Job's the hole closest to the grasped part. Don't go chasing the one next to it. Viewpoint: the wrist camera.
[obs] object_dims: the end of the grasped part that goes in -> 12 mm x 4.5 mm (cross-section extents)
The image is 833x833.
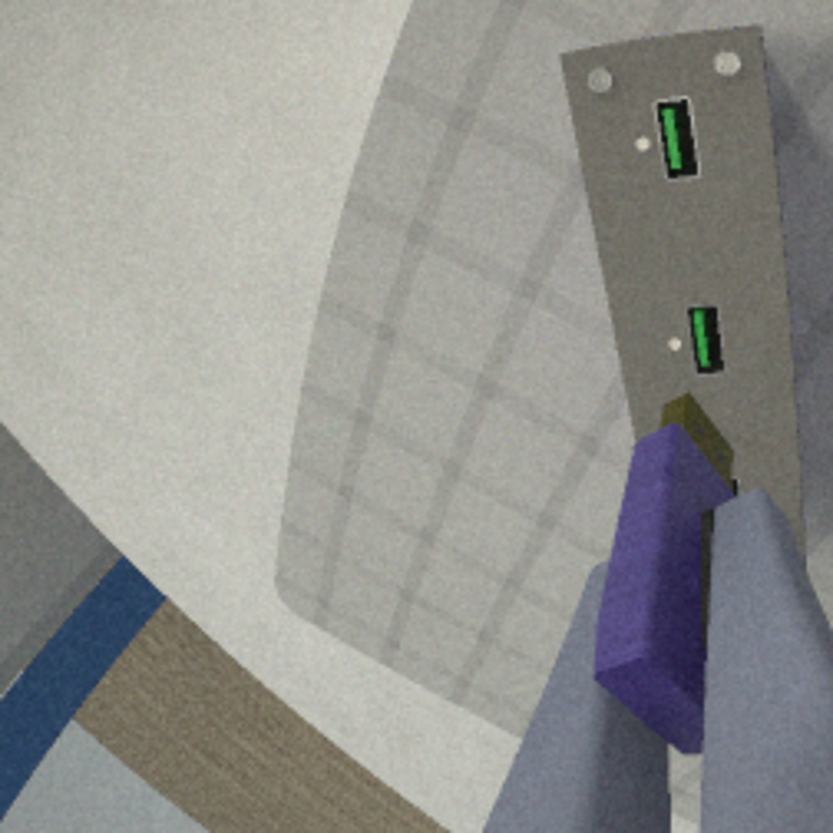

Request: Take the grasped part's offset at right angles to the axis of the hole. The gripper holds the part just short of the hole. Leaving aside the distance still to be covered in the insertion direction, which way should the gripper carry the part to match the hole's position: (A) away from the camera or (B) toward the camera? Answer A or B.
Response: B

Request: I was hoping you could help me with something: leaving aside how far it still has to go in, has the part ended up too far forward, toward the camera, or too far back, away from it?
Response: back

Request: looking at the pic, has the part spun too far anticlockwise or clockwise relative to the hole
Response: anticlockwise

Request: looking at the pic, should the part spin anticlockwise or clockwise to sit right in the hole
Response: clockwise

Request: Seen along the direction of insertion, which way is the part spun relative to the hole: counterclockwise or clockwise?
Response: It's spun counterclockwise.

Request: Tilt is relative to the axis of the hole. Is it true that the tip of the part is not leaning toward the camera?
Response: No

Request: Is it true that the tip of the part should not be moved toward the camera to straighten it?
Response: Yes
